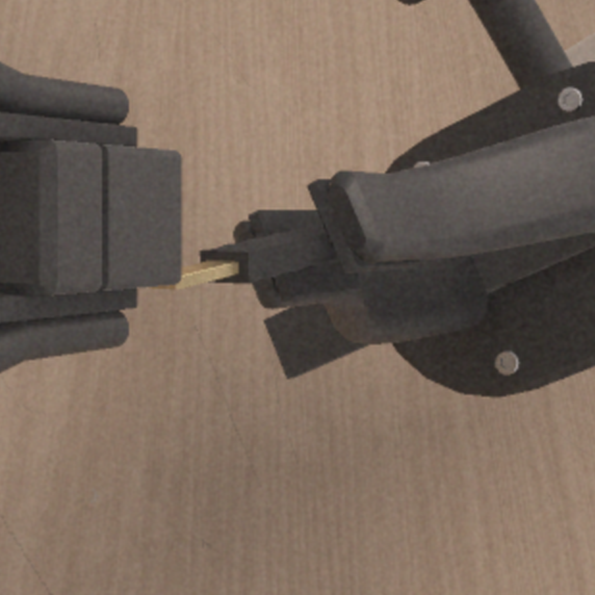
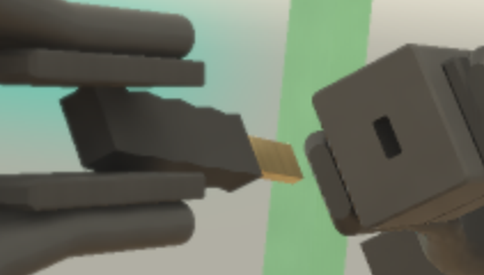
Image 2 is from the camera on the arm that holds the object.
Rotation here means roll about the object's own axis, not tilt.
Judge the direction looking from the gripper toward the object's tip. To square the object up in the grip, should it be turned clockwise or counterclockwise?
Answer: Clockwise
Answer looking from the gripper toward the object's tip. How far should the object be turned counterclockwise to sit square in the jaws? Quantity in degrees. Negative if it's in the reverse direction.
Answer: -25
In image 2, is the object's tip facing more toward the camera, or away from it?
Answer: Away
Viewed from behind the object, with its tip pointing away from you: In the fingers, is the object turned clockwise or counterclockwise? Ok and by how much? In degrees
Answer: 25° counterclockwise
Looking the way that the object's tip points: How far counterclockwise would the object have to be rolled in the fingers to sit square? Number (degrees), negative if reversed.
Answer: -25
